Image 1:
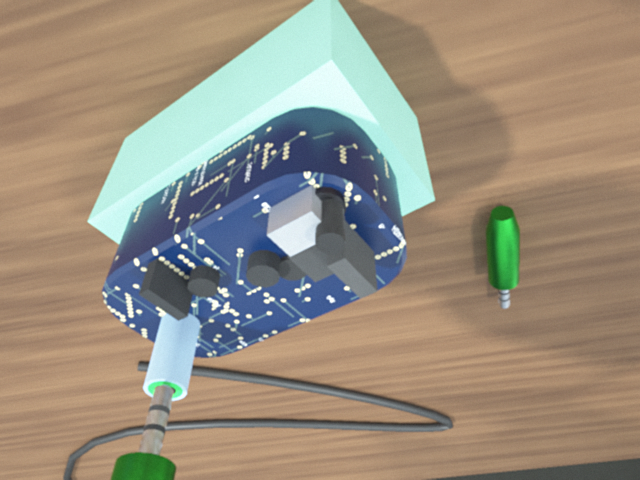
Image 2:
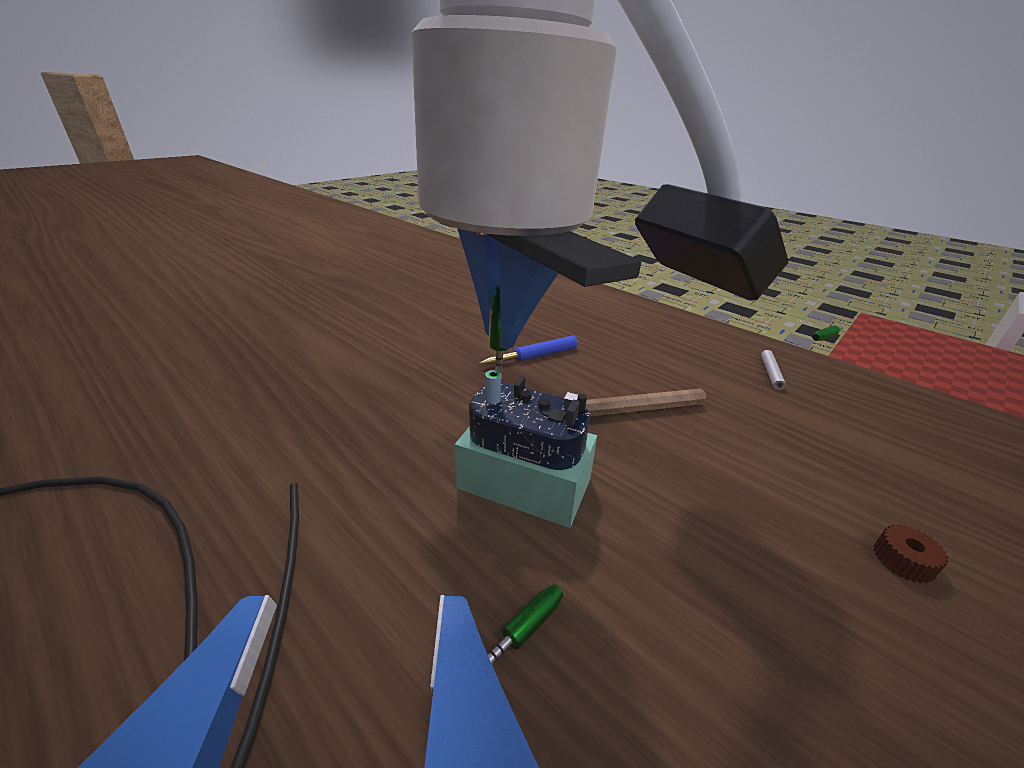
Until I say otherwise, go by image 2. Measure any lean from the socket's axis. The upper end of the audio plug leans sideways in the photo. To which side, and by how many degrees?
Right, 2°
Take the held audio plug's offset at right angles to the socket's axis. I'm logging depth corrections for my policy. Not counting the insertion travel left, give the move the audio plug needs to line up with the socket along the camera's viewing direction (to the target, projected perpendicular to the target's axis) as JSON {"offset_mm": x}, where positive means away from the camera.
{"offset_mm": -1}
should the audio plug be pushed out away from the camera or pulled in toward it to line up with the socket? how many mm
pulled in toward the camera, 1 mm
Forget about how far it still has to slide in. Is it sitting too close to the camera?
No
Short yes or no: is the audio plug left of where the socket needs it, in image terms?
No
